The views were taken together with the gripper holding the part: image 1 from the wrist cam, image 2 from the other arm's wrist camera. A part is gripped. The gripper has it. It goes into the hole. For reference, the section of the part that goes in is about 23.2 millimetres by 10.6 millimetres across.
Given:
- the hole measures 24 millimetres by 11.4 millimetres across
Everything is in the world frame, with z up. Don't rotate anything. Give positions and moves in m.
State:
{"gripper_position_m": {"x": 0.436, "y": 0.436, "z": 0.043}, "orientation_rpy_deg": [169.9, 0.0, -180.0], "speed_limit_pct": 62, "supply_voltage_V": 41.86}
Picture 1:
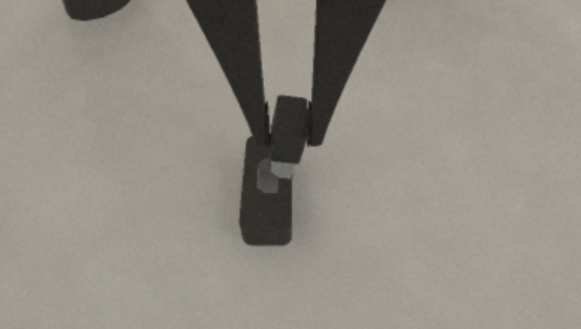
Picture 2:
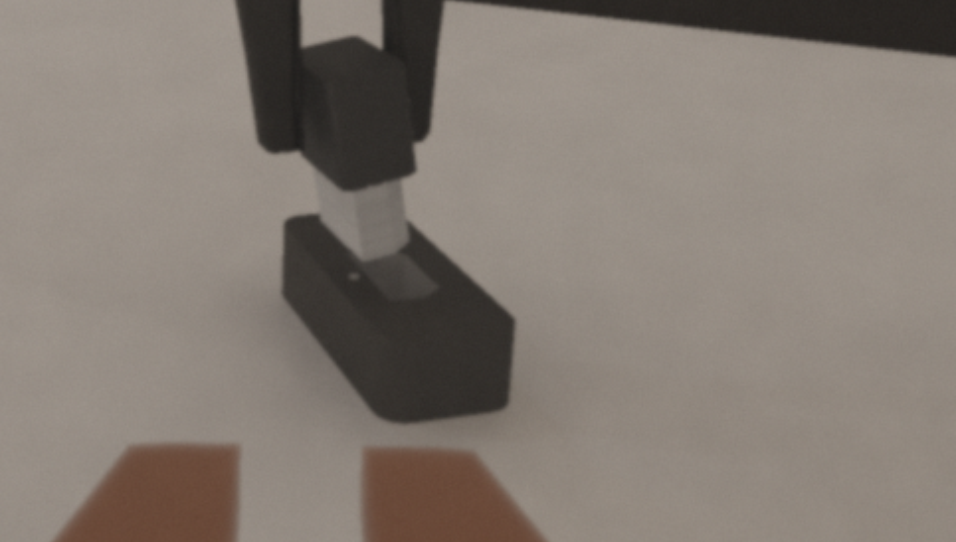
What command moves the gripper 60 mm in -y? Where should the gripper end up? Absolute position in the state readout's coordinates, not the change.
{"x": 0.436, "y": 0.376, "z": 0.043}
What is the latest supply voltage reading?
41.86 V
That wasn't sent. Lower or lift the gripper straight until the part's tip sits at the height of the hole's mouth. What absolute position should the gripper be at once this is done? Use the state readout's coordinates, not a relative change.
{"x": 0.436, "y": 0.436, "z": 0.033}
